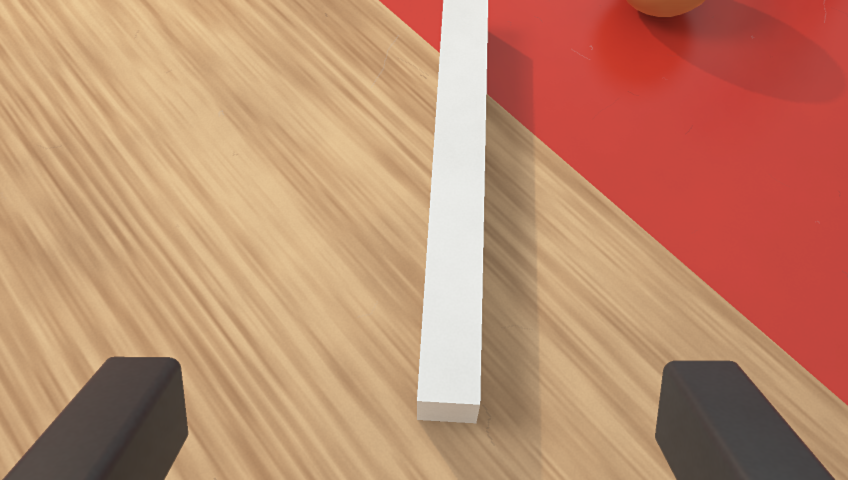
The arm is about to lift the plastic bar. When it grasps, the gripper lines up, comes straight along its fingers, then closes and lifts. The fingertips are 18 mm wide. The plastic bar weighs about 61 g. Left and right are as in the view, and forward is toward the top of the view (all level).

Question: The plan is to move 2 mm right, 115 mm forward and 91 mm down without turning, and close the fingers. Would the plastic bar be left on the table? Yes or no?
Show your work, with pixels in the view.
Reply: Open fingertips: (309, 181) and (543, 182)
Their height above the table: 16 mm
Way in: clear.
The fingers overlap it by 15 mm from their tips.
Width at the pads: 20 mm
Once gripped, the pads press on it about 10° from head-on.
Weight: about 61 g
Center of mass: (457, 177)
The pads can hold that.
Answer: No

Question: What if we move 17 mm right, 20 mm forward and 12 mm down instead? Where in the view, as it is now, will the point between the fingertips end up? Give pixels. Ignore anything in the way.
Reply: (502, 329)

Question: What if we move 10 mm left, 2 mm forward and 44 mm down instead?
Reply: (380, 451)

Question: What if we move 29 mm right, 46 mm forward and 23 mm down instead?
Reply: (539, 246)

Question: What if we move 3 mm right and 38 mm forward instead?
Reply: (438, 225)

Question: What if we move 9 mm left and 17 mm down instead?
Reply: (376, 425)

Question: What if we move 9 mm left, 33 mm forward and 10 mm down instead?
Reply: (380, 269)

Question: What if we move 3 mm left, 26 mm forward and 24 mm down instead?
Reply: (407, 325)

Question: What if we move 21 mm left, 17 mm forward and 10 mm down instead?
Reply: (323, 333)
